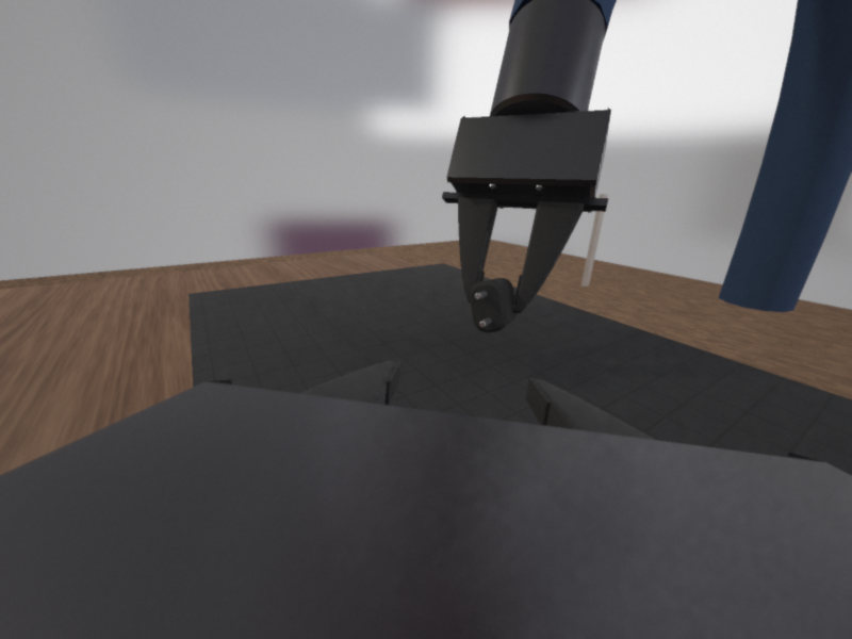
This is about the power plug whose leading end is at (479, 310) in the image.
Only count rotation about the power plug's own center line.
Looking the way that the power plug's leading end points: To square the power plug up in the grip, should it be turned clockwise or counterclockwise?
counterclockwise
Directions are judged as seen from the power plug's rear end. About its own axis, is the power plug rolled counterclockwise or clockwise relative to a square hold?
clockwise
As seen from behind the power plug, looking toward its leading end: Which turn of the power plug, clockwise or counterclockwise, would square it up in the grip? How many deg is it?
counterclockwise, 18°
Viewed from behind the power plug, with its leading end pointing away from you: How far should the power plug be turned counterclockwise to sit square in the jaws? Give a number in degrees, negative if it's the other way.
18
